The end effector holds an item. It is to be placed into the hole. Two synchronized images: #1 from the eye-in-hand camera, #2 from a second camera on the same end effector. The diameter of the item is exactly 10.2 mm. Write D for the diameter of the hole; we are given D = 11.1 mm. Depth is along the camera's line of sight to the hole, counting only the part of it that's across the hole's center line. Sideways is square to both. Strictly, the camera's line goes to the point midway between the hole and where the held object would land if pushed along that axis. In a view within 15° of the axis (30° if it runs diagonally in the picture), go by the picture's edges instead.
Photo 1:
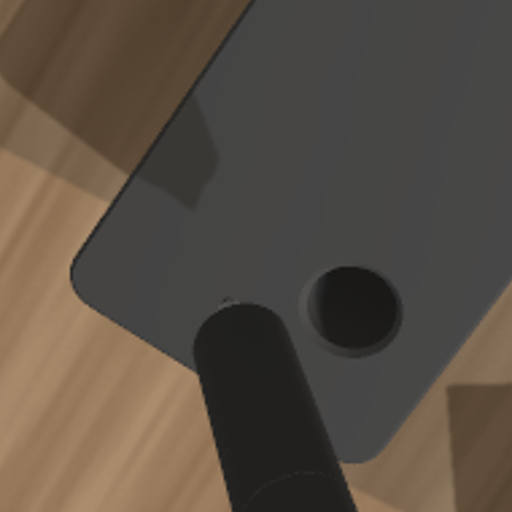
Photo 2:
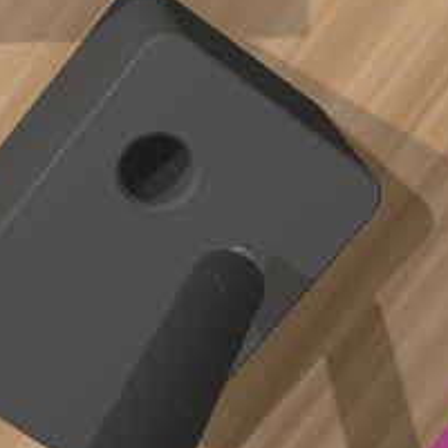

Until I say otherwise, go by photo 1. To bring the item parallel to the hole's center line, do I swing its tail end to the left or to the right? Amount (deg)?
18° left
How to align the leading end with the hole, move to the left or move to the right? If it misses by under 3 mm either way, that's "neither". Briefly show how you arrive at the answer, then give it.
Leading end at [227, 301], hole at [350, 310]
Gap along the axis ≈ 12.9 mm
Pushed straight in, it lands at [255, 260]
Its miss has a component of 107.8 px to the left
Scale that way ≈ 8.26 px/mm
Offset = 107.8 / 8.26 = 13.1 mm
Answer: right
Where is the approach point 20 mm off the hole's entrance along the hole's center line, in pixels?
[315, 381]
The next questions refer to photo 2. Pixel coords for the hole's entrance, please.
[158, 172]
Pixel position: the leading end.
[246, 247]
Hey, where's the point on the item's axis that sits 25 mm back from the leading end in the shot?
[208, 320]
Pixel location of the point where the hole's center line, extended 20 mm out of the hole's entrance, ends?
[176, 222]
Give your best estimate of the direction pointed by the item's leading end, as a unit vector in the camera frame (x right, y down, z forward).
[0.33, -0.27, 0.90]
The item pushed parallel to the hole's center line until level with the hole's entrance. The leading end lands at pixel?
[230, 213]
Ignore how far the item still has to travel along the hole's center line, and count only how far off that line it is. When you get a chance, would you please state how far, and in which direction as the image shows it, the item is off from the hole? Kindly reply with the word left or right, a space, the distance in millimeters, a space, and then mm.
right 7.7 mm
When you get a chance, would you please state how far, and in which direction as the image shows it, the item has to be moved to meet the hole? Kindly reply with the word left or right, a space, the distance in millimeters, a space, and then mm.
left 7.7 mm
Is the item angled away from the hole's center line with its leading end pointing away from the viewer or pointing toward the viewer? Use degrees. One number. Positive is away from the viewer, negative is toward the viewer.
9
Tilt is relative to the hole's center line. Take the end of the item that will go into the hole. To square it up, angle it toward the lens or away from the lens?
Toward the lens
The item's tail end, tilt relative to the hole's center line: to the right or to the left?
left
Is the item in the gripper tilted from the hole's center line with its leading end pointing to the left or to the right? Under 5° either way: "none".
right
